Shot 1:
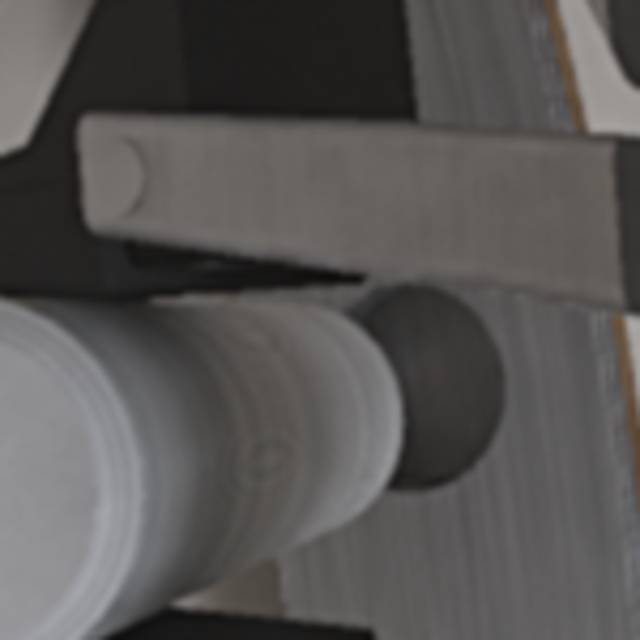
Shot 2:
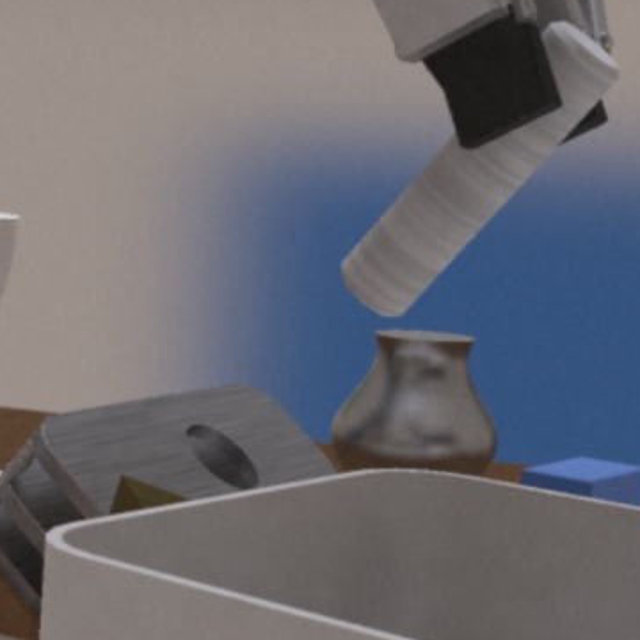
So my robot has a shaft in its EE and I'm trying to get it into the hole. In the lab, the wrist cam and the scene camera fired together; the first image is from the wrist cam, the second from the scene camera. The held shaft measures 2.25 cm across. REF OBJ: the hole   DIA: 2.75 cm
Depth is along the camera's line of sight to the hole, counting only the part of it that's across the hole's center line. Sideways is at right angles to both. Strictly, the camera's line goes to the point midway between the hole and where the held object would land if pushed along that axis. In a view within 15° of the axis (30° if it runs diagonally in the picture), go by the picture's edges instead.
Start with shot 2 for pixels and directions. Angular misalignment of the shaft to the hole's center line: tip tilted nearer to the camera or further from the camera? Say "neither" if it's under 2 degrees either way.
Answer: neither
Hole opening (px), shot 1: (408, 388)
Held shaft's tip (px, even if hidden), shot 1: (298, 418)
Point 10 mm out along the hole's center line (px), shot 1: (394, 391)
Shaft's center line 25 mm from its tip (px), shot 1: (233, 432)
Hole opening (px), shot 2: (222, 456)
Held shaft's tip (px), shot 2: (367, 293)
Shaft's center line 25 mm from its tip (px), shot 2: (427, 226)
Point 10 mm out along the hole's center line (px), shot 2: (242, 434)
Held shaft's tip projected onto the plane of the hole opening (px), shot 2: (222, 455)
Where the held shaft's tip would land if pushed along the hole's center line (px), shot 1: (412, 392)
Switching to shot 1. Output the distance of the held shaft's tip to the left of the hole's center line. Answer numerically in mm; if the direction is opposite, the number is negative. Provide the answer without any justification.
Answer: -0.6
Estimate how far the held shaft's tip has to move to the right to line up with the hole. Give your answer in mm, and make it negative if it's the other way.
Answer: -0.6
